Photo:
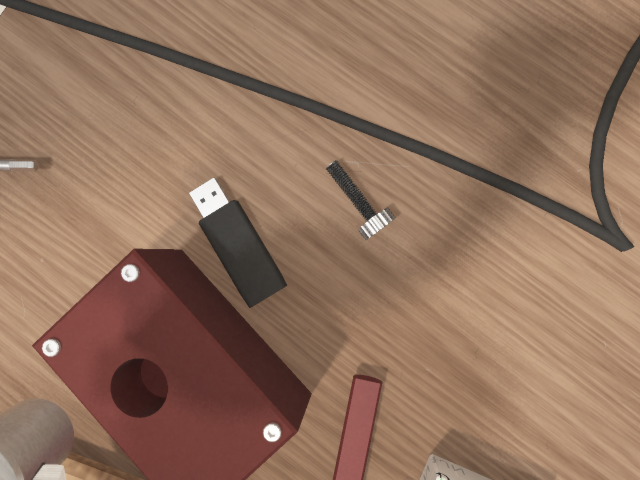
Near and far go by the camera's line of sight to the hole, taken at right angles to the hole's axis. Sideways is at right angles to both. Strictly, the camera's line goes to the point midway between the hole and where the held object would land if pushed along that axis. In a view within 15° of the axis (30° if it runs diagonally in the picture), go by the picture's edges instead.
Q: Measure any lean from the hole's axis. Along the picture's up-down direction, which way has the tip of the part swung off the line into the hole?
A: Upward
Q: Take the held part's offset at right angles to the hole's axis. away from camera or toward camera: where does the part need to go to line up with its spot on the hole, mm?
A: toward camera, 7.5 mm
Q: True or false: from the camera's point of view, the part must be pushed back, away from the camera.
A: False
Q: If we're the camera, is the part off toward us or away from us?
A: away from us
